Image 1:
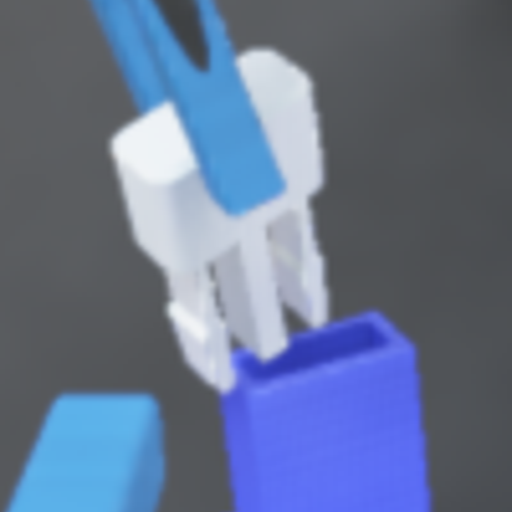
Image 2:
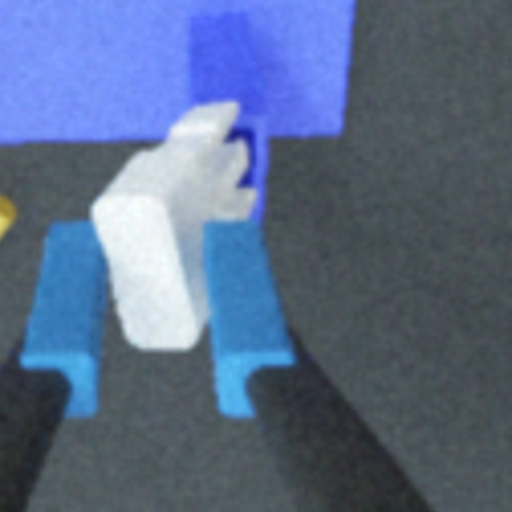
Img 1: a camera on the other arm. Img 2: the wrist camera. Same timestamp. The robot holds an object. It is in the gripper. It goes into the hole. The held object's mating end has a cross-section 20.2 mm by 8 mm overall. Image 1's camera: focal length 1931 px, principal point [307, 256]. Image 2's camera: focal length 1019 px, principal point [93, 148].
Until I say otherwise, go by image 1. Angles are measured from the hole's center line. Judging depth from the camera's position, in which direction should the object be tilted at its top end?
Away from the camera's position

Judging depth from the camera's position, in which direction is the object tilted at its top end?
Toward the camera's position
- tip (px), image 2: [225, 153]

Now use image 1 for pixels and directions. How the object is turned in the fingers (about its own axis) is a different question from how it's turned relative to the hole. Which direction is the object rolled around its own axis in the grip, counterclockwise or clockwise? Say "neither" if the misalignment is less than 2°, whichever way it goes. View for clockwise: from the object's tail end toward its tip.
counterclockwise
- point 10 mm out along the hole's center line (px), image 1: [306, 287]
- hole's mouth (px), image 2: [231, 175]

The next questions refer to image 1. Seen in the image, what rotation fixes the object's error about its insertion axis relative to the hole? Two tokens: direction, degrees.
clockwise 15

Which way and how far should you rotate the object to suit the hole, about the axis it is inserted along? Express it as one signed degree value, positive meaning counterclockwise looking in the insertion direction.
-15°
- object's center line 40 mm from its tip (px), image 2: [151, 265]
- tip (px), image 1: [257, 340]
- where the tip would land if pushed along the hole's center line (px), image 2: [223, 137]
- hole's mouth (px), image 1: [313, 351]
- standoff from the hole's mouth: 5 mm

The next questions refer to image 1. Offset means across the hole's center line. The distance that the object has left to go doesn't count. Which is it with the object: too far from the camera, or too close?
Too close to the camera, 4 mm.

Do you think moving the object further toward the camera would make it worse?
Yes
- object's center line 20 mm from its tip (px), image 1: [237, 241]
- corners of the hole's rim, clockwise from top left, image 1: [233, 358], [369, 319], [394, 343], [255, 384]

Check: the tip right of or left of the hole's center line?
left

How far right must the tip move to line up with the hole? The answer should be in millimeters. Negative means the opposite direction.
8
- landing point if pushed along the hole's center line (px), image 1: [261, 372]

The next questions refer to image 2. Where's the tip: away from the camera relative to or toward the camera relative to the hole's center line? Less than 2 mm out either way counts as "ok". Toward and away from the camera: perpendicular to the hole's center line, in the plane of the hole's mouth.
toward

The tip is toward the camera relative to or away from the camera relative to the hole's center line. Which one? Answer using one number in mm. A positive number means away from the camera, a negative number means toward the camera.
-9

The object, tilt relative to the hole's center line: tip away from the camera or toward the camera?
away
